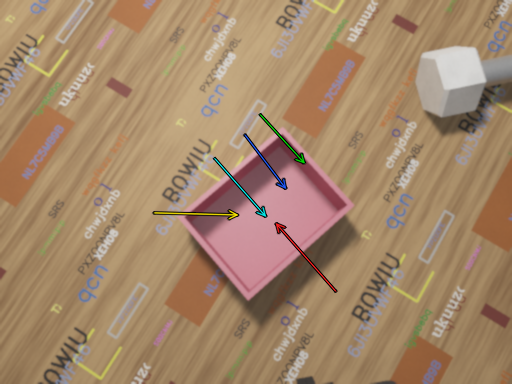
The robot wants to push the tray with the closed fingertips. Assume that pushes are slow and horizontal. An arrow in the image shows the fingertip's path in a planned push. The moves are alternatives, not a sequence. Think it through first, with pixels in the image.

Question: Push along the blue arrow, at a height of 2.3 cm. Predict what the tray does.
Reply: Center of mass: (265, 214)
Path: (245, 134) to (285, 187)
Looking along the push, its line passes 2.8 cm left of the center of mass.
Pushing on the left turns it clockwise.
Answer: It slides, and turns clockwise by about 30° (seen from above).

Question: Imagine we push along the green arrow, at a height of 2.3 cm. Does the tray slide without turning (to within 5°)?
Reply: Center of mass: (265, 214)
Path: (260, 114) to (303, 162)
Looking along the push, its line passes 5.6 cm left of the center of mass.
Pushing on the left turns it clockwise.
Answer: No.
